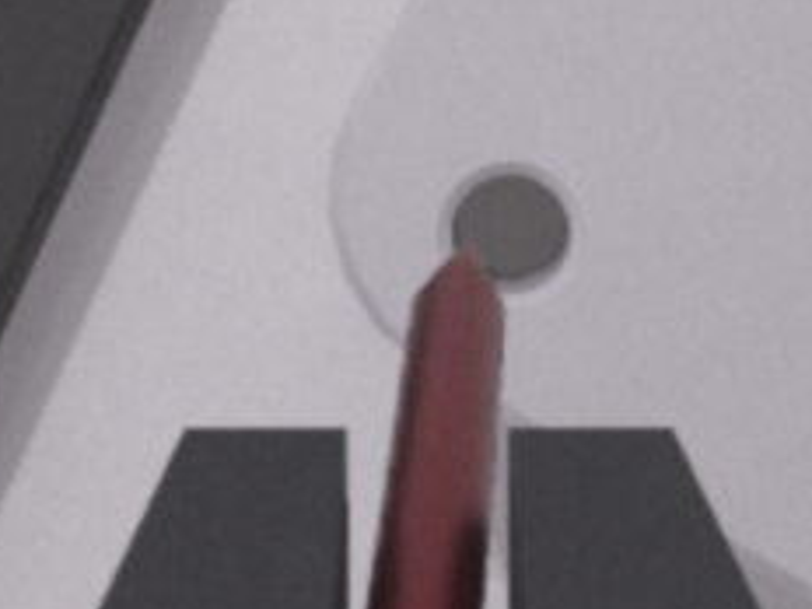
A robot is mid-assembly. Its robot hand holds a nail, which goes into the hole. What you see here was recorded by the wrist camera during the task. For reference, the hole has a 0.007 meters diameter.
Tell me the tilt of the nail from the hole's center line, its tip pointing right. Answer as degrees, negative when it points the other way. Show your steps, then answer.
Tip at (465, 249)
20 mm back along its center line: (438, 486)
If it were straight, that would be at (455, 294)
The difference has a component of 18.4 px left
At about 26.23 px/mm, that's 18.4 / 26.23 = 0.7 mm
Its back end leans asin(0.7 / 20) = 2° that way, so its tip points right
So: 2

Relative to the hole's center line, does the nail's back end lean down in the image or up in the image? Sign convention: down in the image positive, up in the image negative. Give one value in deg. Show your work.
Tip at (465, 249)
20 mm back along its center line: (438, 486)
If it were straight, that would be at (455, 294)
The difference has a component of 197.2 px down in the image
At about 26.4 px/mm, that's 197.2 / 26.4 = 7.5 mm
Its back end leans asin(7.5 / 20) = 22° that way, so its tip points up in the image
So: 22

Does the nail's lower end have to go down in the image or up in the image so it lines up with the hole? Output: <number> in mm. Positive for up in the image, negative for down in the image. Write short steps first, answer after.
Tip at (465, 249), hole at (510, 235)
Gap along the axis ≈ 29.2 mm
Pushed straight in, it lands at (474, 206)
Its miss has a component of 28.6 px up in the image
Scale that way ≈ 17.37 px/mm
Offset = 28.6 / 17.37 = 1.6 mm
So: -1.6
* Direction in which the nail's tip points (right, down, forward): [0.10, -0.33, 0.94]
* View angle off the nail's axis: 27 deg
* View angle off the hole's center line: 5 deg
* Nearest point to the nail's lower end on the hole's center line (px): (511, 285)
